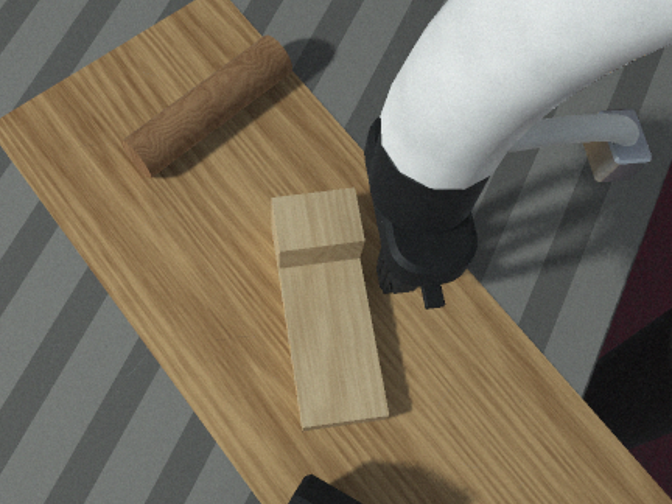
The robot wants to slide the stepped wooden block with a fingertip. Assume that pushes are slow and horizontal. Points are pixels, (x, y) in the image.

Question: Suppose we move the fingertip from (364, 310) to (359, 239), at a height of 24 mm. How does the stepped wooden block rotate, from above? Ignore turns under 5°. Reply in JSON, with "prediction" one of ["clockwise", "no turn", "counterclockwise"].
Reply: {"prediction": "counterclockwise"}
